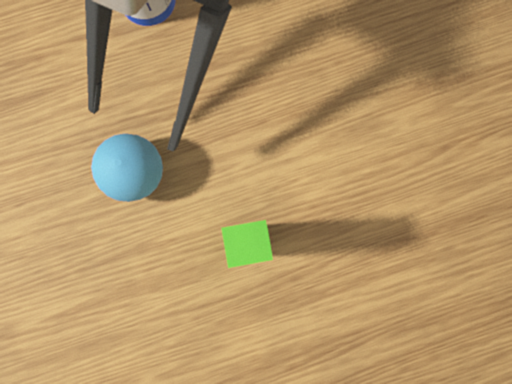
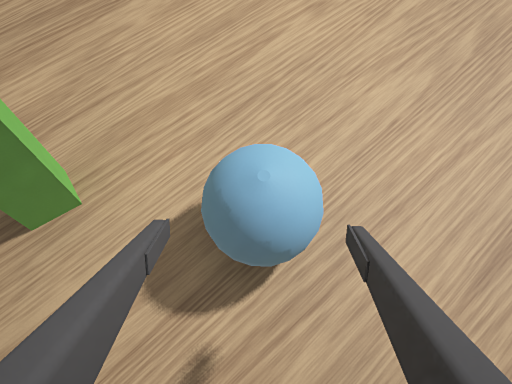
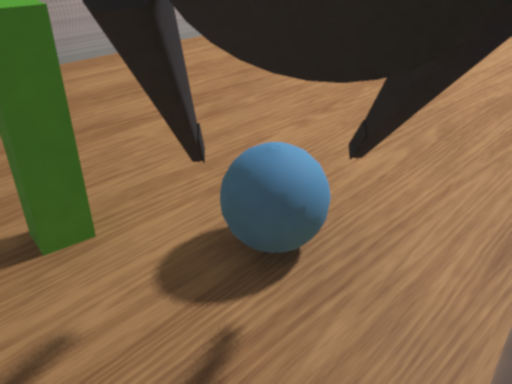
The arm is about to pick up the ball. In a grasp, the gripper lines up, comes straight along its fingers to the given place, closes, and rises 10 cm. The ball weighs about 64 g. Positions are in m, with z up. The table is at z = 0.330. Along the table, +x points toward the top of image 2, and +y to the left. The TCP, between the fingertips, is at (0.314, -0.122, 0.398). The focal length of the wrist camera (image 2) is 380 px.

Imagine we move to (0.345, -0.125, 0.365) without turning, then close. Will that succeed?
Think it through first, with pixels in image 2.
Open fingertips: (196, 192) and (330, 197)
Their height above the table: 0.035 m
Way in: clear.
The fingers overlap it by 0.027 m from their tips.
Width at the pads: 0.057 m
Once gripped, the pads press on it about 10° from head-on.
Weight: about 64 g
Center of mass: (262, 204)
The pads can hold that.
Answer: Yes
